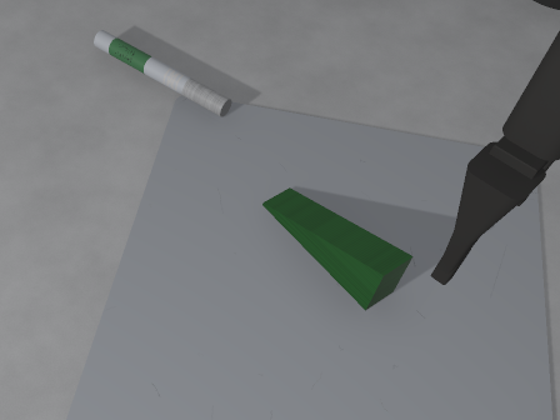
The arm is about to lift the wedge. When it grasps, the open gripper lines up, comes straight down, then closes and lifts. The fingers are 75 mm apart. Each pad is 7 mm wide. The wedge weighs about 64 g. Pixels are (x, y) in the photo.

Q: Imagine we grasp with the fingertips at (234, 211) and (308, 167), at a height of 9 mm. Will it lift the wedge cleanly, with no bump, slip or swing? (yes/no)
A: no
